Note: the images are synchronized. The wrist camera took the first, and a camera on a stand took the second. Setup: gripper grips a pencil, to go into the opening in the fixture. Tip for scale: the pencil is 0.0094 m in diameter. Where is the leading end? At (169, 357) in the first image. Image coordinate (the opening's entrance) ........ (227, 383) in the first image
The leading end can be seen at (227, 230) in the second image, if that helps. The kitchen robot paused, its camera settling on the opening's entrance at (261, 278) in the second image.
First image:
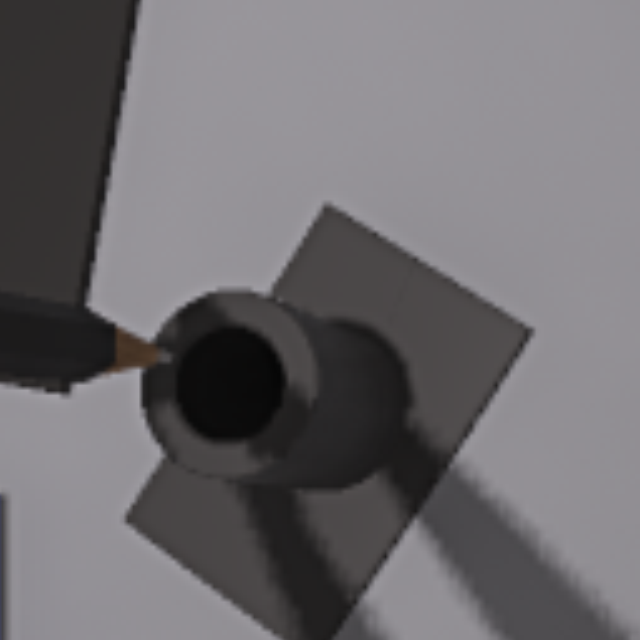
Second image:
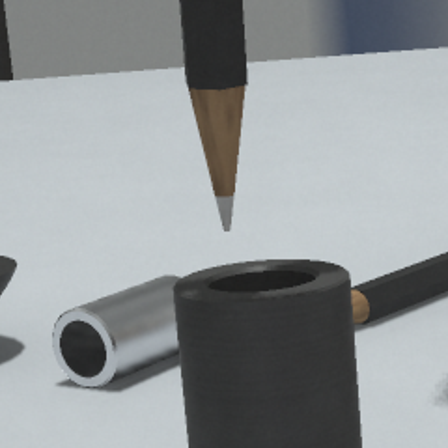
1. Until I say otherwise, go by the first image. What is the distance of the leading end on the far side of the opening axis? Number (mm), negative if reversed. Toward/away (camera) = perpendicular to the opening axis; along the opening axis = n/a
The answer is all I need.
+5.5
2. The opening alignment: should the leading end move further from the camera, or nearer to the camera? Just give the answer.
nearer
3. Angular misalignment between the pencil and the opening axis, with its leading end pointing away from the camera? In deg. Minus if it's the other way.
-4
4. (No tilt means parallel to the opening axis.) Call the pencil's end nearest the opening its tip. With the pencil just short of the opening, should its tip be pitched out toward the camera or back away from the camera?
Back away from the camera
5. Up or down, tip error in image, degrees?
Up 4°
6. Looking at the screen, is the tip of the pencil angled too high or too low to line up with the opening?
Too high
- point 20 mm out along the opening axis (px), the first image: (167, 367)
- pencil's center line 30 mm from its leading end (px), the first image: (48, 340)
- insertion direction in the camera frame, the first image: [0.45, 0.31, 0.84]
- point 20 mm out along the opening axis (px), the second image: (250, 142)
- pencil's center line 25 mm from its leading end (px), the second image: (214, 56)
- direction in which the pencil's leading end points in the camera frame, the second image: [0.02, 0.94, 0.34]
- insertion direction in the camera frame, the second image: [0.05, 0.96, 0.26]
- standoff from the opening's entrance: 8.2 mm
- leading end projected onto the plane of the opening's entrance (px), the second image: (232, 286)
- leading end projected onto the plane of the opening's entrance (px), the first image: (193, 364)
